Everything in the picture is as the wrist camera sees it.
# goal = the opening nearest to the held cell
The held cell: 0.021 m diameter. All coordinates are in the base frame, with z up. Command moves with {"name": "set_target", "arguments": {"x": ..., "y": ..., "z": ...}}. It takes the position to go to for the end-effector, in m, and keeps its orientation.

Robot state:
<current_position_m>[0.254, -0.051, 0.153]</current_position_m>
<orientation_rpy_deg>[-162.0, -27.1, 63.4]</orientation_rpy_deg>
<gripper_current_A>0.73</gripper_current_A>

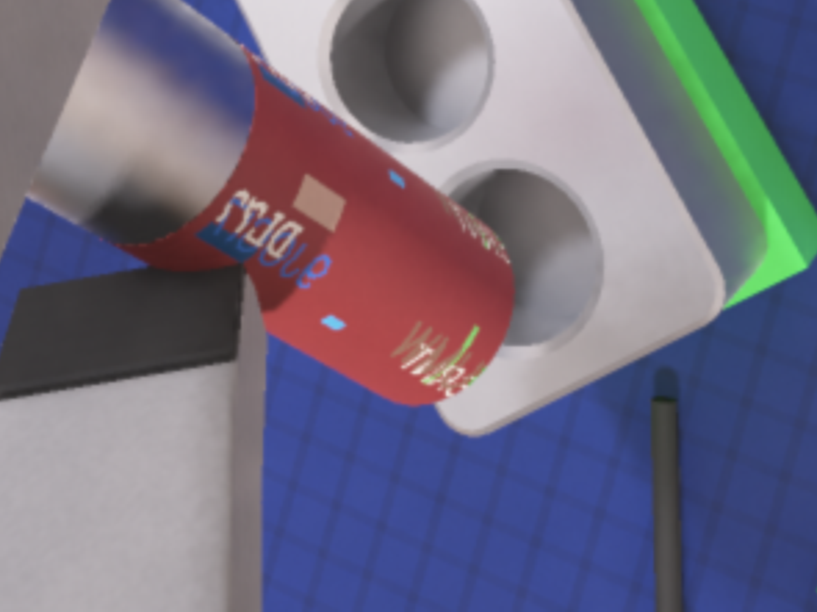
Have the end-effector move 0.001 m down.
{"name": "set_target", "arguments": {"x": 0.254, "y": -0.051, "z": 0.152}}
